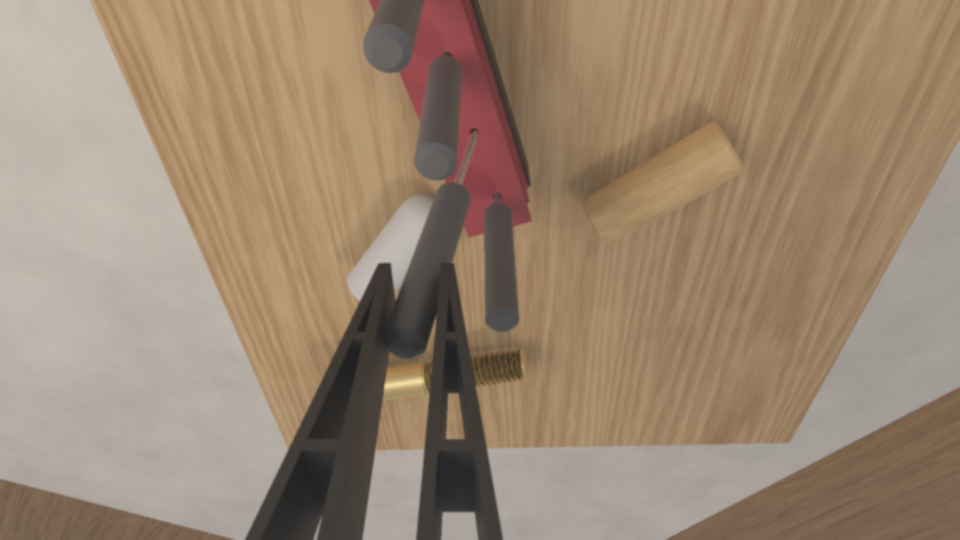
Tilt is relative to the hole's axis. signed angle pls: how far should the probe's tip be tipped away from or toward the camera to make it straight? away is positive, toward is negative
+4.8°
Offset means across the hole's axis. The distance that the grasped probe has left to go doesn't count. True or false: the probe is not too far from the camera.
True
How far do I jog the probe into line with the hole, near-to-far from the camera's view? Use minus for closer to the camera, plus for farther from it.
+6.8 mm
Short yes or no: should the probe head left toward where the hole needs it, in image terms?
Yes
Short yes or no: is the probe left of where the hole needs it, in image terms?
No
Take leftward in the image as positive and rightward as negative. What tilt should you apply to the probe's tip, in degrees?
10.1°
